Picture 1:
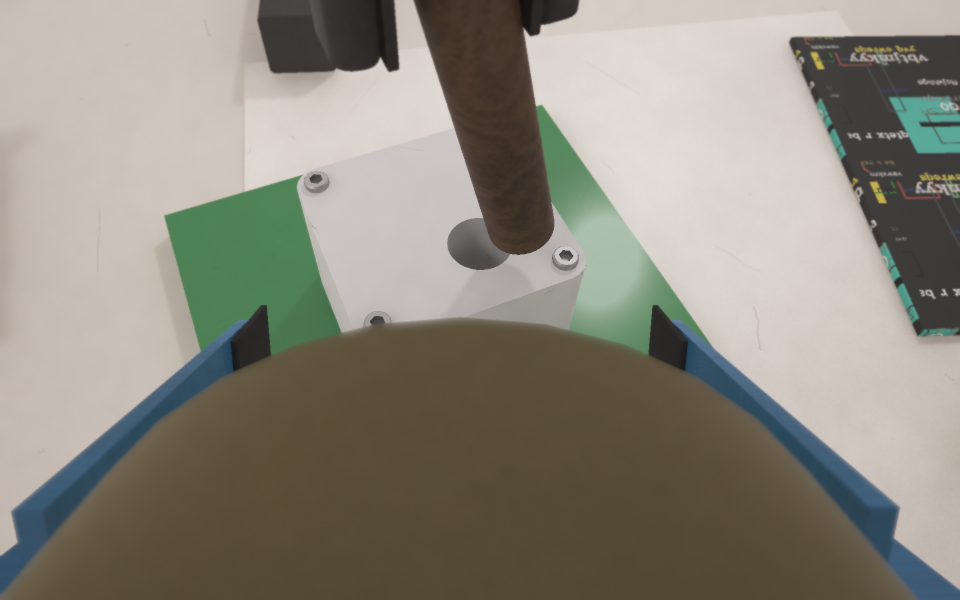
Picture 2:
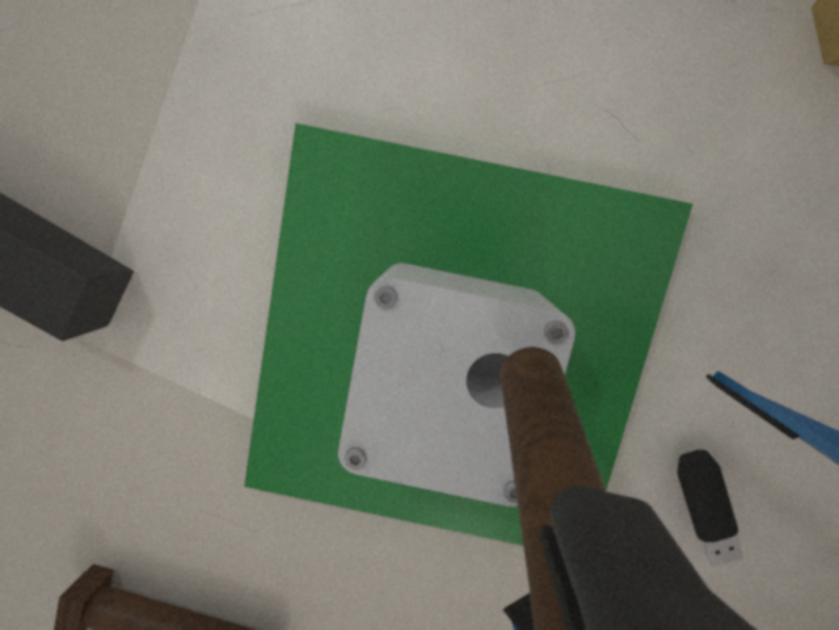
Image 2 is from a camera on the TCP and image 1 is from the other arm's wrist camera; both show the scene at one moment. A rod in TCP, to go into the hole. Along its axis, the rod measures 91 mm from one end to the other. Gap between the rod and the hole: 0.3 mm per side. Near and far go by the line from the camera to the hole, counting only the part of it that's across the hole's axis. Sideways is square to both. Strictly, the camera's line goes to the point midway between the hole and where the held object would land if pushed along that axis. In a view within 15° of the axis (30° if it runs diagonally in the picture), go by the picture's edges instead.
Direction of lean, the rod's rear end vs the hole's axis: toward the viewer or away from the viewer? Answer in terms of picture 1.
Toward

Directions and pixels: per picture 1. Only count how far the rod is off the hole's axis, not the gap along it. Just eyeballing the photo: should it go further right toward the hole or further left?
It should go further left.

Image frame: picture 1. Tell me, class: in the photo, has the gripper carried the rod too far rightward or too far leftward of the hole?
It has carried it too far rightward.

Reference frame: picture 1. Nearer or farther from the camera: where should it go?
farther

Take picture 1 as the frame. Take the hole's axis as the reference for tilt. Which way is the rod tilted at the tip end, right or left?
Right

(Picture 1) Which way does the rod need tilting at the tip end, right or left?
Left

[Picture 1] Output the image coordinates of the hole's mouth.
[479, 243]

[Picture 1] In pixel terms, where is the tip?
[520, 225]

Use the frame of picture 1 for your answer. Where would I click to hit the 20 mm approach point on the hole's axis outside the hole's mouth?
[482, 189]

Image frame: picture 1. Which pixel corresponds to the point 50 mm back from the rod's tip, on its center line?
[485, 76]

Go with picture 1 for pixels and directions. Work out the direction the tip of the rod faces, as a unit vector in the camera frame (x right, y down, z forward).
[0.18, 0.44, 0.88]

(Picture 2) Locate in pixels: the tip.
[530, 373]

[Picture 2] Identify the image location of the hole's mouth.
[495, 381]

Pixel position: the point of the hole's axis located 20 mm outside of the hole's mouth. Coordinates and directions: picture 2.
[502, 407]

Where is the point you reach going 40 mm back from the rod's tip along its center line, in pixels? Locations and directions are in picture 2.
[557, 485]

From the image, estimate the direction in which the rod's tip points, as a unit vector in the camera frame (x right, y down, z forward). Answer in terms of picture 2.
[0.07, -0.42, 0.90]

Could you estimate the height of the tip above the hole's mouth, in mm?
11.2 mm

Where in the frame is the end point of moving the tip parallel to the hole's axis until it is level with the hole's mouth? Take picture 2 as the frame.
[524, 361]

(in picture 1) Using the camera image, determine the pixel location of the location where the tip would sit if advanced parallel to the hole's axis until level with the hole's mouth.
[517, 253]
